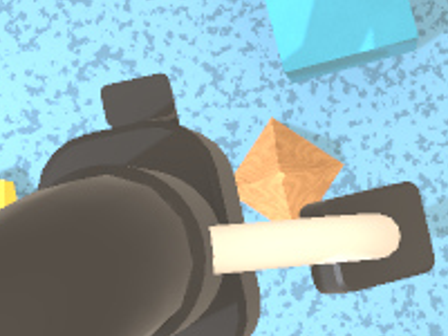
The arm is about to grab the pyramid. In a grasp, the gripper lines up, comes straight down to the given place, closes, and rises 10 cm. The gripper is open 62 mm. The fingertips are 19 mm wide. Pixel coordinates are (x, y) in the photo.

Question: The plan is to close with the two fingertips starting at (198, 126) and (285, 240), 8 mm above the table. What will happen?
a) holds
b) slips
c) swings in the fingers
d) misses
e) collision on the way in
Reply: b
